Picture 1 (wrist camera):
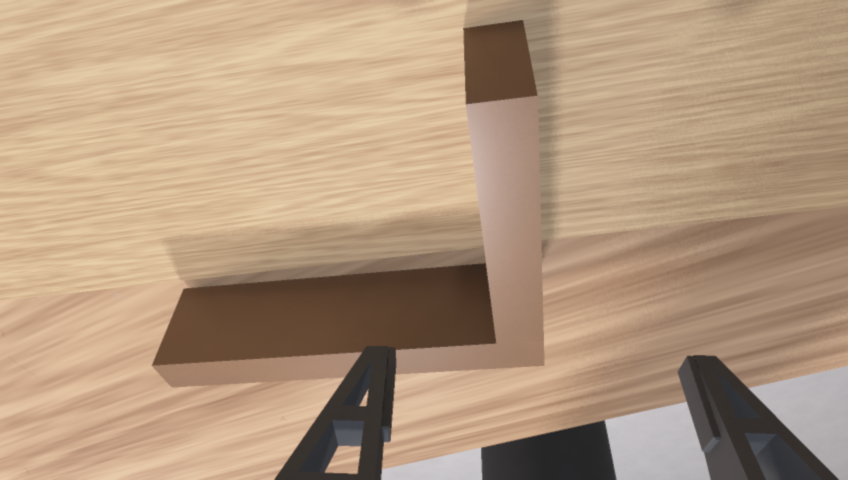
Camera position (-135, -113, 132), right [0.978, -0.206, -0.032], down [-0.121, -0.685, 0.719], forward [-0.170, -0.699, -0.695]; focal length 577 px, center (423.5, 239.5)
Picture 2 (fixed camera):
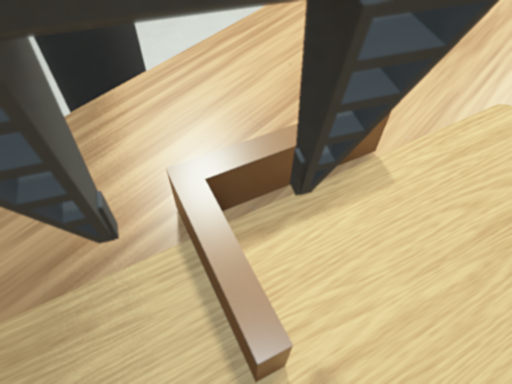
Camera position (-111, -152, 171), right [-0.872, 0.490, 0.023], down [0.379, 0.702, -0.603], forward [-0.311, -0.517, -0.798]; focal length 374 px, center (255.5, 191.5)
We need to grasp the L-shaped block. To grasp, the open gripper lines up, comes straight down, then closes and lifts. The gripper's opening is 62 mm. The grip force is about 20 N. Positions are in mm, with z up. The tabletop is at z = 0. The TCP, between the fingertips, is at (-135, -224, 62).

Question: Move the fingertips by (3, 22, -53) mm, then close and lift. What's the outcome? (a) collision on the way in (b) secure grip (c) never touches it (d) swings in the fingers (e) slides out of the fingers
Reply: b

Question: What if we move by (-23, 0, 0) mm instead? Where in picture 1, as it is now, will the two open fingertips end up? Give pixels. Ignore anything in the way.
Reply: (295, 363) and (570, 371)

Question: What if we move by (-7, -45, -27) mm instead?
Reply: (415, 360) and (617, 366)

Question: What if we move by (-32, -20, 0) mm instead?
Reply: (291, 408) and (537, 415)

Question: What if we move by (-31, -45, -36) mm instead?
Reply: (343, 343) and (533, 349)
